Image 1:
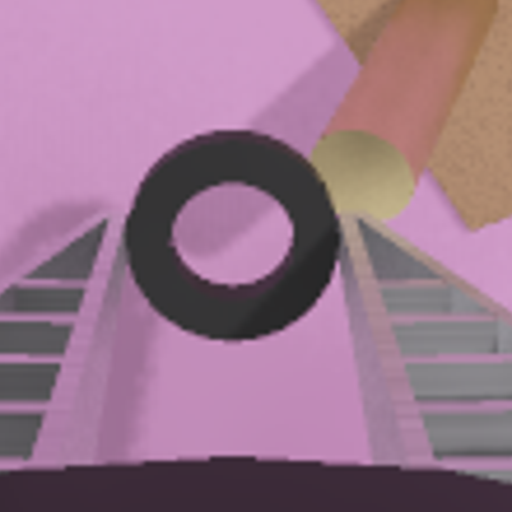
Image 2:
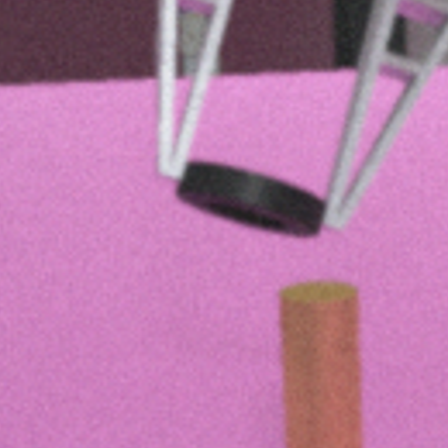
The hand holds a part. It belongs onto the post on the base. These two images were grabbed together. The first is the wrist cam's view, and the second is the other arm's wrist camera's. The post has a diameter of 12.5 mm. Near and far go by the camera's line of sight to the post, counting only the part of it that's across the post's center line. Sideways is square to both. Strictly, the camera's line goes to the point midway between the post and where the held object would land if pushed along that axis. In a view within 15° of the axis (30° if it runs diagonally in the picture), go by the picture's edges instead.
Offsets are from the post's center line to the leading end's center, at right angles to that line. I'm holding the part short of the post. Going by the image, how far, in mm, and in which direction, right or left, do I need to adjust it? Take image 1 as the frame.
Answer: 9.3 mm, right

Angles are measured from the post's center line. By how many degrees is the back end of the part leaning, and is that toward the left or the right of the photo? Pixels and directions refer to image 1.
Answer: 11°, toward the right.

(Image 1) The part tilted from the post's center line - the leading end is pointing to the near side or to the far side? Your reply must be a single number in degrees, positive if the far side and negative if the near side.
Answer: 26

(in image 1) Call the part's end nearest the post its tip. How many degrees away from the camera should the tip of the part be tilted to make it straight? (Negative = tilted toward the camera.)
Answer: -26°

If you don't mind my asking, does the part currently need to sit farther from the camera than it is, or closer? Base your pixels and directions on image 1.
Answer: closer

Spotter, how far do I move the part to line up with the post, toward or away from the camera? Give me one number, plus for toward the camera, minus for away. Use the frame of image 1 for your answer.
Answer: +5.1 mm
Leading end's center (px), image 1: (232, 228)
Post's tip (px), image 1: (360, 177)
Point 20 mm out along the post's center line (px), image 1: (303, 282)
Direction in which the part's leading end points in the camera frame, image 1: [0.00, -0.16, 0.99]
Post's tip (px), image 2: (318, 291)
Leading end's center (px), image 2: (246, 216)
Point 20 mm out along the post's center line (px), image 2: (313, 162)
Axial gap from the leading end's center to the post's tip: 12.6 mm
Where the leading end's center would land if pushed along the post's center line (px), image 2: (250, 297)
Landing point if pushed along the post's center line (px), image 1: (271, 167)

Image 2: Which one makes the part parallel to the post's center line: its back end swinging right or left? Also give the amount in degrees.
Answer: 18° left

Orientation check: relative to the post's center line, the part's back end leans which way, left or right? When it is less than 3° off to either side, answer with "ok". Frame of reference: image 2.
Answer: Right
